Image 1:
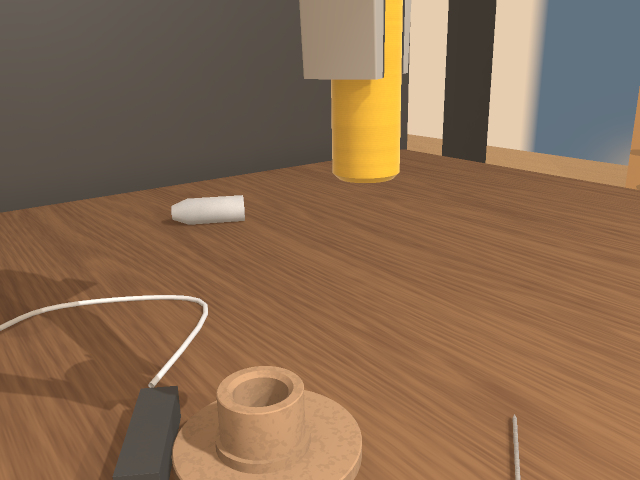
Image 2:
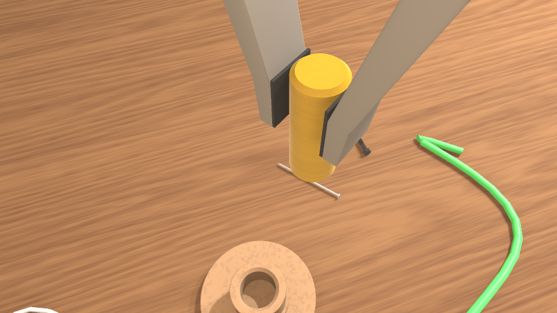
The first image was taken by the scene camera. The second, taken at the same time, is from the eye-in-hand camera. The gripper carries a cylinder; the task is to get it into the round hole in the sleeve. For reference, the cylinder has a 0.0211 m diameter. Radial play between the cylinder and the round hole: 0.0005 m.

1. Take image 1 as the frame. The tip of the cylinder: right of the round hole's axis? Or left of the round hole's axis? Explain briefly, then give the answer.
Lower end at (365, 177), round hole at (260, 387)
Gap along the axis ≈ 87.6 mm
Pushed straight in, it lands at (364, 414)
Its miss has a component of 103.5 px right
Scale that way ≈ 2.64 px/mm
Offset = 103.5 / 2.64 = 39.2 mm
=> Right
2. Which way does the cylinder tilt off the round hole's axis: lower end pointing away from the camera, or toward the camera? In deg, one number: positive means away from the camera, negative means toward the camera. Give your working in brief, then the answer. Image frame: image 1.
Lower end at (365, 177)
20 mm back along its center line: (365, 112)
If it were straight, that would be at (366, 112)
The difference has a component of 0.0 px away from the camera
At about 0.49 px/mm, that's 0.0 / 0.49 = 0.0 mm
Its top leans asin(0.0 / 20) = 0° that way
=> 0
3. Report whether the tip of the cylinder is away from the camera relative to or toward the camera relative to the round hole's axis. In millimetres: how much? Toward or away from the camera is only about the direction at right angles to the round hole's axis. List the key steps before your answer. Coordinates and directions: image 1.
Image 1: lower end at (365, 177), round hole at (260, 387)
Image 2: lower end at (312, 164), round hole at (257, 288)
Let g be the gap along the axis, d the offset away from image 1's camera, and s the offset to the right in image 1
s ≈ 39.1 mm
In image 1 it looks 61.7 mm out along the axis: 0.85 g + 0.53 d - 0.05 s = 61.7
In image 2 it looks 37.6 mm across the axis (right is positive): -0.85 d + 0.52 s = 37.6
Solving: g = 87.6 mm, d = -20.3 mm
=> Toward, 20.3 mm
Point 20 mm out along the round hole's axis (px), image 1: (257, 342)
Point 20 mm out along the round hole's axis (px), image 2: (255, 278)
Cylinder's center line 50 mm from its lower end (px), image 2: (319, 86)
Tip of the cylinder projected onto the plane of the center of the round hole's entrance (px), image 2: (304, 237)
